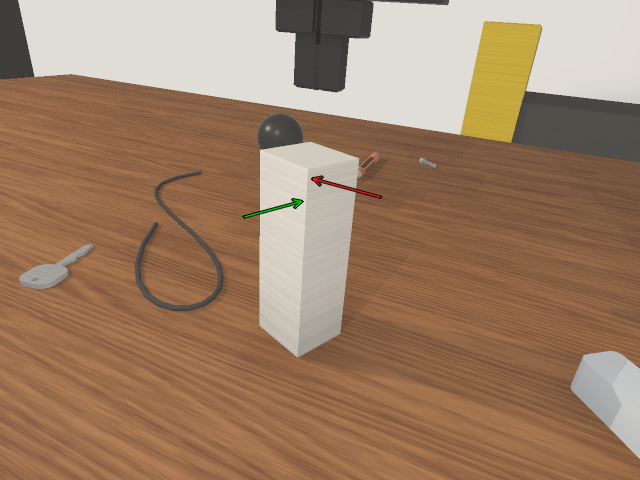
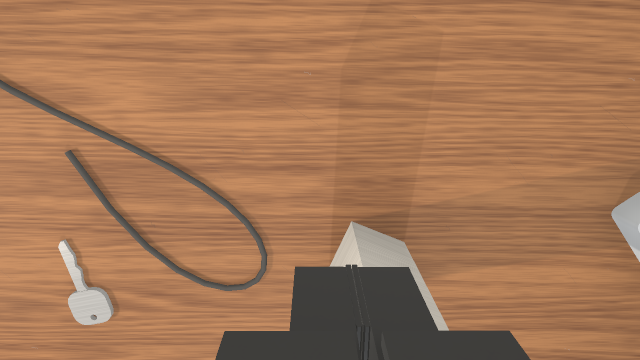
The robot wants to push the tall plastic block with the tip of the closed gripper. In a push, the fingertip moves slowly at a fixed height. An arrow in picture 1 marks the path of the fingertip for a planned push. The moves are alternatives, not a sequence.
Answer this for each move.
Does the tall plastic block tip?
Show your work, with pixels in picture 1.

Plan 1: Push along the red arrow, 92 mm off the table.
Center of mass: (304, 250)
Path: (380, 197) to (313, 178)
The push is 92 mm up, and the edge of the base is 19 mm past the center of mass.
Tipping takes table friction over about 0.2, and most tables have more.
Answer: Yes.

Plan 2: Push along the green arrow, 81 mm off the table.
Center of mass: (304, 250)
Path: (244, 216) to (301, 201)
The push is 81 mm up, and the edge of the base is 16 mm past the center of mass.
Tipping takes table friction over about 0.2, and most tables have more.
Answer: Yes.
